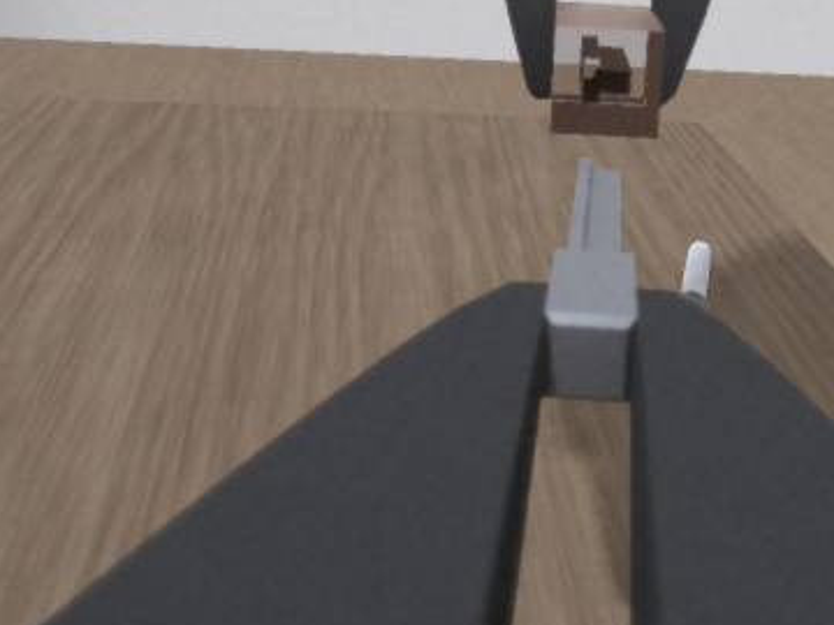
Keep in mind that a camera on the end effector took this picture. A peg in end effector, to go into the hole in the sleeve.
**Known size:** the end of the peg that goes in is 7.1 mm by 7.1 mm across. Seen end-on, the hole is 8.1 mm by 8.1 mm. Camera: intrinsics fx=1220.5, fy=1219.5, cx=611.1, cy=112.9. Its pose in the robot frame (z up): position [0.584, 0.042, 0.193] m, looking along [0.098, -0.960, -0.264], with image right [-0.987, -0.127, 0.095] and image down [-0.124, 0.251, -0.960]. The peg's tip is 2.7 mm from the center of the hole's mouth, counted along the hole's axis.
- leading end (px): (599,178)
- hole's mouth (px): (607,83)
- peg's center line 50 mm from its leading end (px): (593,276)
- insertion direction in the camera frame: [-0.04, -0.20, 0.98]
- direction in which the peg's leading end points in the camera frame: [0.01, -0.20, 0.98]
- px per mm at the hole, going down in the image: 5.8
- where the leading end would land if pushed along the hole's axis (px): (598,174)

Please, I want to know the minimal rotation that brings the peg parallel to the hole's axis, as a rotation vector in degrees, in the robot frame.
[0, 0, 3]

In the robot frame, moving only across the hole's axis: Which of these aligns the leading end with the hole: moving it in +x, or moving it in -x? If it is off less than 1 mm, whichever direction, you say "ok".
ok

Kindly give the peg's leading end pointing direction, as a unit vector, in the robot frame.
[0.12, -0.99, -0.06]

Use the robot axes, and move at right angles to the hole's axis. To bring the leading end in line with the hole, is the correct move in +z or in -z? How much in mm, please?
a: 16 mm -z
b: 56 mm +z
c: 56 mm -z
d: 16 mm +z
d

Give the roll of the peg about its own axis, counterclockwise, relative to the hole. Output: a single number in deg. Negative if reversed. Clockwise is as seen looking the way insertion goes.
0.0

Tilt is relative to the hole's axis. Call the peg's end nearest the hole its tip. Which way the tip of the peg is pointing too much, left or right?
It points too much to the right.

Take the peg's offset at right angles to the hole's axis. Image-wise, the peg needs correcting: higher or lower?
Higher
